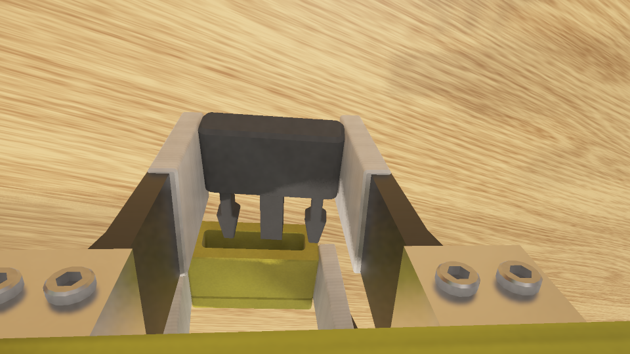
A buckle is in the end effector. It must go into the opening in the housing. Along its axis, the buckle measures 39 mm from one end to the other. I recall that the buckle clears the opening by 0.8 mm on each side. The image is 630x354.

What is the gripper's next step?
Turn the buckle 4 degrees counterclockwise, as seen from its back end. Shift the buckle 5 mm left and 6 mm to the far side. Then guide it straight in.

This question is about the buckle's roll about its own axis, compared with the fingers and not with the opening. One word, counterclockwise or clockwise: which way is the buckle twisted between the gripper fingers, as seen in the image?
clockwise

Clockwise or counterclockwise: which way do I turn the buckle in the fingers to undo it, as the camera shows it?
counterclockwise
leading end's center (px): (272, 232)
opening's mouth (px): (254, 239)
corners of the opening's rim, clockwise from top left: (204, 229), (304, 232), (305, 250), (200, 247)
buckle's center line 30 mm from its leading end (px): (272, 154)
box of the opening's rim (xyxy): [200, 229, 305, 250]
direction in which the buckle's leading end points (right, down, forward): [-0.07, 0.75, 0.65]
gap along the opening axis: 10 mm
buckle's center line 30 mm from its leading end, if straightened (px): (276, 153)
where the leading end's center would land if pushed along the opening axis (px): (271, 253)
